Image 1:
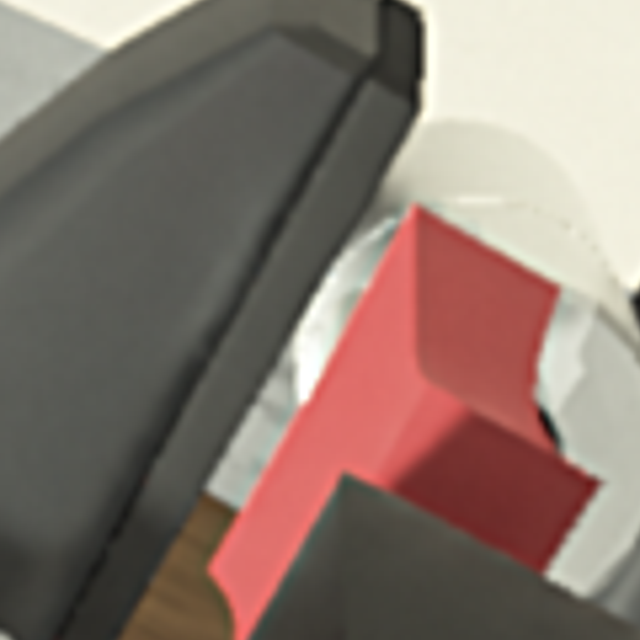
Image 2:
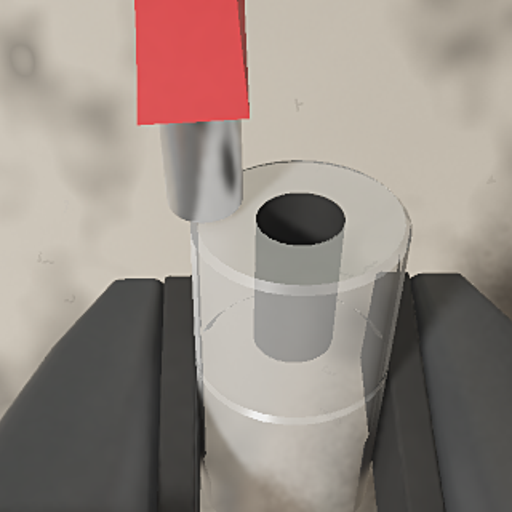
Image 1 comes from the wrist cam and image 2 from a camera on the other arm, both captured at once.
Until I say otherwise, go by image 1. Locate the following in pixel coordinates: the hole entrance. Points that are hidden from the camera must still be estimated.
(490, 462)
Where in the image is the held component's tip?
(378, 349)
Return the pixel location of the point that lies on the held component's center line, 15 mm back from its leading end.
(382, 495)
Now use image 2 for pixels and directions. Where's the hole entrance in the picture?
(300, 218)
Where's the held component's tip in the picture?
(205, 200)
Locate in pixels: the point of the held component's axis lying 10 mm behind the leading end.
(193, 31)
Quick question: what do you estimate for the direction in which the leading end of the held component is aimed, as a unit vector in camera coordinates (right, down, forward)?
[0.07, 0.61, 0.79]
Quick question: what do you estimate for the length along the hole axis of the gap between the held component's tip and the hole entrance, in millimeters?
0.2
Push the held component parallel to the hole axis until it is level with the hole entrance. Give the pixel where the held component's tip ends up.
(205, 203)
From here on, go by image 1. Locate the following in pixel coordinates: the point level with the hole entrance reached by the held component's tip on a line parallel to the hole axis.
(377, 347)
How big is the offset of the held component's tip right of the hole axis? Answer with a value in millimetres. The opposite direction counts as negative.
-3.0
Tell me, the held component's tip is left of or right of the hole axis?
left
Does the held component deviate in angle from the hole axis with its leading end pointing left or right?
right
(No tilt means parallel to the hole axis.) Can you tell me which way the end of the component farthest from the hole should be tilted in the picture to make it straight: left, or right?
Right
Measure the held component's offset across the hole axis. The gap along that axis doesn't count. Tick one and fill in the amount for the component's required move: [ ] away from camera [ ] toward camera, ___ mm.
Away from camera, 4.9 mm
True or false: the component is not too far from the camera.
True
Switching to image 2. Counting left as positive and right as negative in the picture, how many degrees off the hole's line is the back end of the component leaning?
2°
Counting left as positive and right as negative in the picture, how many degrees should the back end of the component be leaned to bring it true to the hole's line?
-2°
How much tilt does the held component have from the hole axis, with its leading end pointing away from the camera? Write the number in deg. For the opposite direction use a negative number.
1
